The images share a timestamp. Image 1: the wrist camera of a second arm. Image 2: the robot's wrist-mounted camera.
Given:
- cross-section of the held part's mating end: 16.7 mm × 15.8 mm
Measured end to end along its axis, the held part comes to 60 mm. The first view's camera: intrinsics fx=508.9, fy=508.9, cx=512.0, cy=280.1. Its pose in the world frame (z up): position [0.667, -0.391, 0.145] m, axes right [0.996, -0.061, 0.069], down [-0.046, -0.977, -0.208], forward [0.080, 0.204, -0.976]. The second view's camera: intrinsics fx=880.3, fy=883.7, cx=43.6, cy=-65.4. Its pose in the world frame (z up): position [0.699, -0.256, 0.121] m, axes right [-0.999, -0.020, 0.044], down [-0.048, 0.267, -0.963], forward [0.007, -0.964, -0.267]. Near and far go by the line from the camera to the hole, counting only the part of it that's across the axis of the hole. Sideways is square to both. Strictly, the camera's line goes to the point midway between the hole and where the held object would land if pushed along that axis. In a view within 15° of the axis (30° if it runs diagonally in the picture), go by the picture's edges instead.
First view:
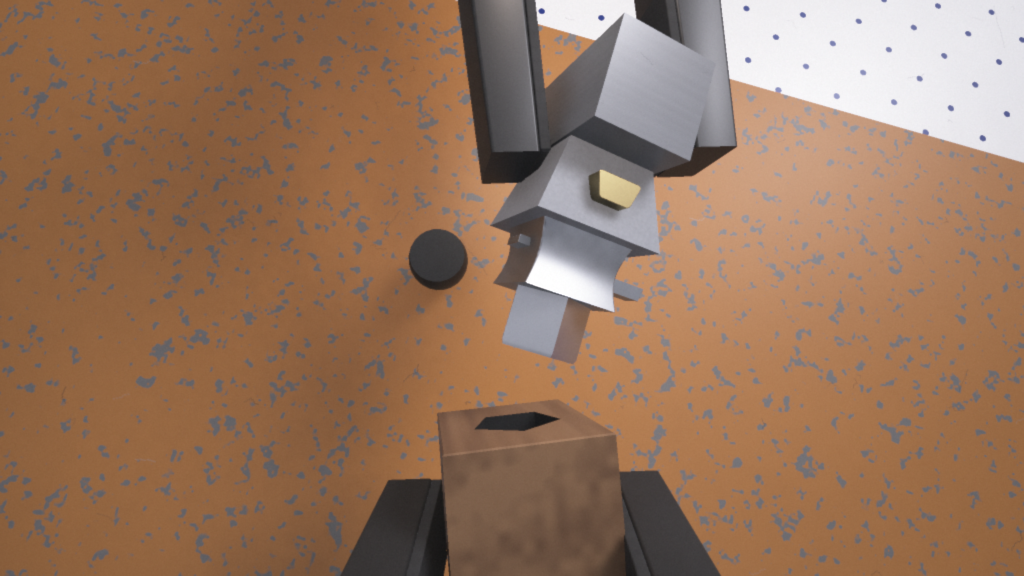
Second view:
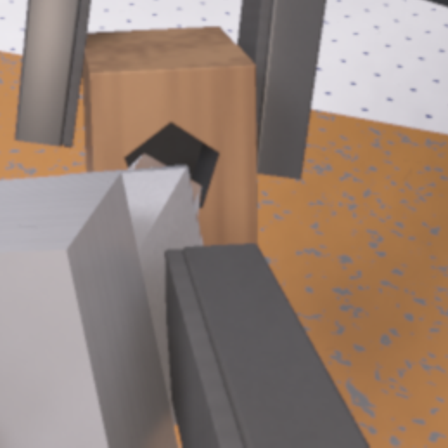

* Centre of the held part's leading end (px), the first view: (534, 352)
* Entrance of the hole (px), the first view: (515, 421)
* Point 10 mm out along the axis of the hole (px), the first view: (511, 371)
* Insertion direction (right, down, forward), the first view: [0.08, 0.99, -0.06]
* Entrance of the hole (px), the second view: (172, 170)
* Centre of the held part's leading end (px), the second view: (155, 203)
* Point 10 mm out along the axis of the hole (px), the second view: (181, 193)
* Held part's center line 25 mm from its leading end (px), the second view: (113, 278)
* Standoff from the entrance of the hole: 13.2 mm
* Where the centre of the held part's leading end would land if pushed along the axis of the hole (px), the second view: (145, 171)
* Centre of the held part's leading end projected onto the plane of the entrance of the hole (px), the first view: (539, 418)
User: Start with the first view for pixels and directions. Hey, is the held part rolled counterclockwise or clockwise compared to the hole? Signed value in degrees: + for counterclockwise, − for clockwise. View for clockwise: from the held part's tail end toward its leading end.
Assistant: 10
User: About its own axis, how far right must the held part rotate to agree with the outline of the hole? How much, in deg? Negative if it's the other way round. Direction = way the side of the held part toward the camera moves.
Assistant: -10
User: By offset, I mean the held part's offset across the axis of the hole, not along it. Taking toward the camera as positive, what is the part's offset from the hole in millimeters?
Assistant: -0.8 mm
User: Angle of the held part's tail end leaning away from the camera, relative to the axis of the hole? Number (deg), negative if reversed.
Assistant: 4
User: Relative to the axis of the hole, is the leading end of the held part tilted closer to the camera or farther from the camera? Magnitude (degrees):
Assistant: 4 degrees closer
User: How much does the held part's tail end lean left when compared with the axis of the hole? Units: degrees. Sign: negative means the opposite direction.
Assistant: -21
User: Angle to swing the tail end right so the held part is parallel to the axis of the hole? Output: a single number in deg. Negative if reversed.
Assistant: -21
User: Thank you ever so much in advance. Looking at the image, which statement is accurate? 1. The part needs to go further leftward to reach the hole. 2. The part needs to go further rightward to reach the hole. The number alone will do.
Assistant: 1
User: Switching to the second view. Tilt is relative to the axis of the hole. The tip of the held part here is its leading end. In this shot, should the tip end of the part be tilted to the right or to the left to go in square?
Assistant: It should be tilted to the left.
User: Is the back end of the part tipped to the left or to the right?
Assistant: left
